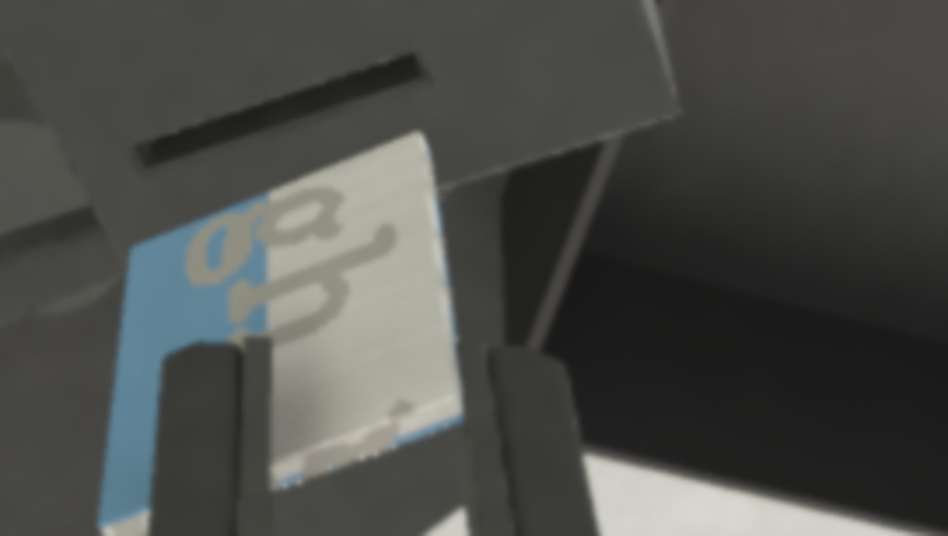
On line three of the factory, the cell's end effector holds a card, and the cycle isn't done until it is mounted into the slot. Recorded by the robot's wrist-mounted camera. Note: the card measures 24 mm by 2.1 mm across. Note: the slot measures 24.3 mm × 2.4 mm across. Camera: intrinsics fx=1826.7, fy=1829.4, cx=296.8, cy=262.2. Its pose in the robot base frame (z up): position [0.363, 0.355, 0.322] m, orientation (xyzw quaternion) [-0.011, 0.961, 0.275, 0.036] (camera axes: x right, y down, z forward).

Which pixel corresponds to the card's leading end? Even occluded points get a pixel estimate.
(278, 200)

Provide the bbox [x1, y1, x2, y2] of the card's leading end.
[131, 130, 429, 267]

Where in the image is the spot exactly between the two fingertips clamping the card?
(361, 365)

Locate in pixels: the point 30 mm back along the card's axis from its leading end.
(279, 454)

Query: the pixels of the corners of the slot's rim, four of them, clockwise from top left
(131, 149), (414, 55), (424, 81), (144, 173)

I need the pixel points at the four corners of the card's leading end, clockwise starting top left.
(131, 246), (418, 130), (429, 152), (144, 267)

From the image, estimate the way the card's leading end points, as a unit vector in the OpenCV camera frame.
[-0.01, -0.55, 0.83]

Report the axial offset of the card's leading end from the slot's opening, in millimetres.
9 mm

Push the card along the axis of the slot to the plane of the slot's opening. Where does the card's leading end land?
(285, 136)

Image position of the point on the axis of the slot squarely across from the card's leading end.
(267, 179)

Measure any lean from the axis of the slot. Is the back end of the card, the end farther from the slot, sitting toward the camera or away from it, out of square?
Toward the camera

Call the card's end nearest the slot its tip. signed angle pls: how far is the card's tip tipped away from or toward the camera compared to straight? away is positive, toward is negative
+2°

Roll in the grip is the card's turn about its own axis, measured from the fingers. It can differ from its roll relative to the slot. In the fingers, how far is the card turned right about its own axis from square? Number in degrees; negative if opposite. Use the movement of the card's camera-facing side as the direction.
-27

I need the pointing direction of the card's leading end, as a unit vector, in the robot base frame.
[0.09, -0.03, -1.00]

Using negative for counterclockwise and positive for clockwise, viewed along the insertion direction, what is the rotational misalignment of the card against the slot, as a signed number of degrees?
-3°

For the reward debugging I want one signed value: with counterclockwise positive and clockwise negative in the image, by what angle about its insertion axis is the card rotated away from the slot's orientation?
3°

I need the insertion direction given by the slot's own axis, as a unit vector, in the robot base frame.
[0.02, -0.05, -1.00]

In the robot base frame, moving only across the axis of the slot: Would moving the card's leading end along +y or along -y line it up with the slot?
-y

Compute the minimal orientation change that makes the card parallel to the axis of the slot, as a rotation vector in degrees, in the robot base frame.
[-1, 4, 0]

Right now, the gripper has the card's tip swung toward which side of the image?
Left

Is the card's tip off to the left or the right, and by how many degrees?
The left, 4°

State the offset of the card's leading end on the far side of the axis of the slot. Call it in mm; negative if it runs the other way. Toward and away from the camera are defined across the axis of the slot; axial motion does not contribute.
+2
